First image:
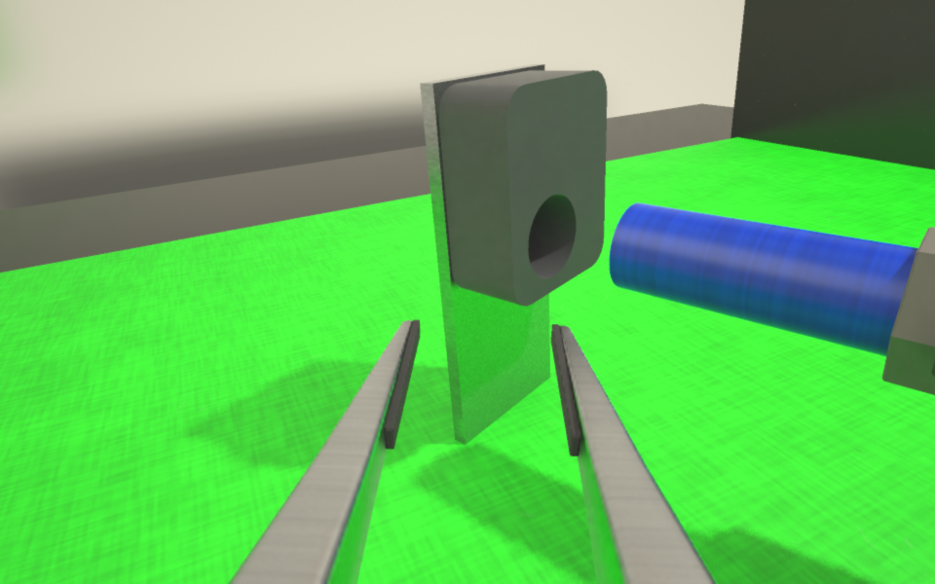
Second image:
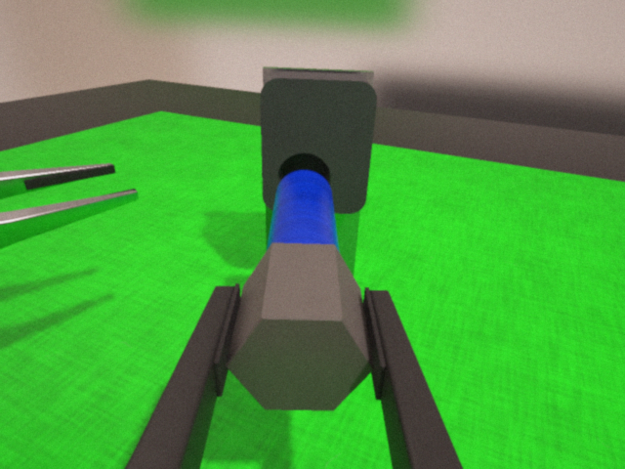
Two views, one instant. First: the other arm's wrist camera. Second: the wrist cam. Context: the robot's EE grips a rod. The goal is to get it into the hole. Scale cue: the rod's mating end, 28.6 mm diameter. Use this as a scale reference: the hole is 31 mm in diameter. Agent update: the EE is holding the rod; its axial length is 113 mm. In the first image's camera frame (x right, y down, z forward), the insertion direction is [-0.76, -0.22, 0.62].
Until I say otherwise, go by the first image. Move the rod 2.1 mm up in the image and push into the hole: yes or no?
No. That move goes the wrong way. Shift the rod 2.1 mm down in the image. Then push it straight in.
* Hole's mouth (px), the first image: (553, 237)
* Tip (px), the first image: (630, 245)
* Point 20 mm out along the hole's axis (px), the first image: (602, 246)
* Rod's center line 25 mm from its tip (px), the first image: (705, 261)
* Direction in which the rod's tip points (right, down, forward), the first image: [-0.76, -0.24, 0.61]
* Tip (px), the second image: (304, 196)
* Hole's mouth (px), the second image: (304, 179)
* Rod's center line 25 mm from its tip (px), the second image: (303, 219)
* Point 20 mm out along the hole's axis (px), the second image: (303, 192)
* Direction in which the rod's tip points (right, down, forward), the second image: [-0.01, -0.49, 0.87]
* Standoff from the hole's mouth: 30.3 mm
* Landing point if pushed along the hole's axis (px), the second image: (304, 175)
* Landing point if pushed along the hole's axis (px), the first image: (553, 231)

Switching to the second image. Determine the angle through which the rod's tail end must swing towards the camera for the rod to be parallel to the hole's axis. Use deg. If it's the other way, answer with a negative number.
1.2
